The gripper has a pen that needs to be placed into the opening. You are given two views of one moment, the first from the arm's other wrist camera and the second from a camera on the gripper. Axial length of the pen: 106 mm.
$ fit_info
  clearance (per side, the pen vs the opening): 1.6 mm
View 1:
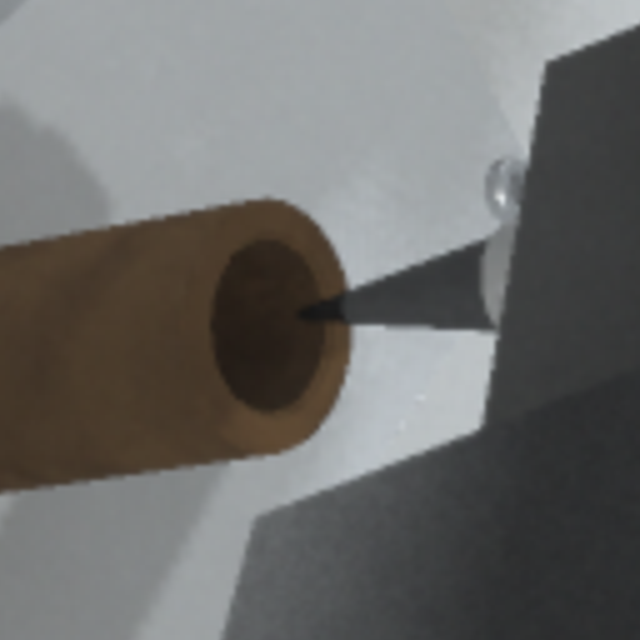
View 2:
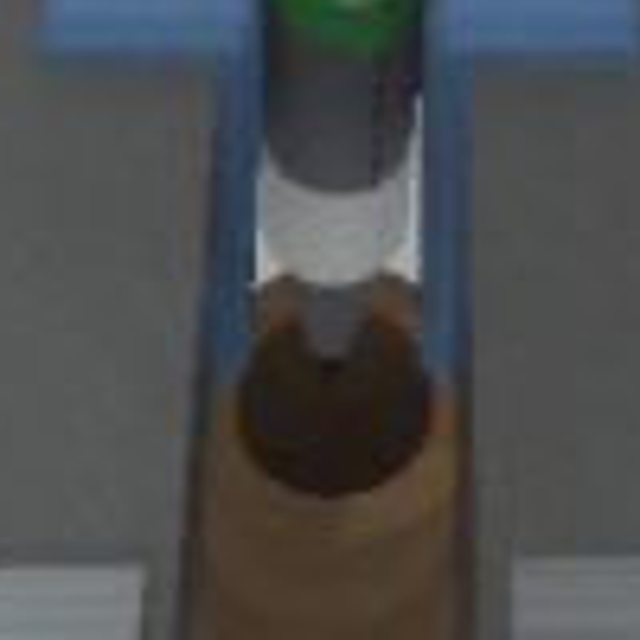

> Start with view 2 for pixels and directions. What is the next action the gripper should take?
It's lined up and straight, so push it straight in.
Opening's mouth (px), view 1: (275, 323)
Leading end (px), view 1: (300, 314)
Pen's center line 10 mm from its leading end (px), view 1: (433, 293)
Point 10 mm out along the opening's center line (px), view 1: (406, 302)
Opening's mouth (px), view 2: (335, 396)
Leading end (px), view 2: (327, 377)
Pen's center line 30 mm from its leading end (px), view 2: (342, 60)
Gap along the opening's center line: 2.3 mm
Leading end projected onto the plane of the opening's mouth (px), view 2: (326, 398)
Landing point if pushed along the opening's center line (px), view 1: (271, 319)
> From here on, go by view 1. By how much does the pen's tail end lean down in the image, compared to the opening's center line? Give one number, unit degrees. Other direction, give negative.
0
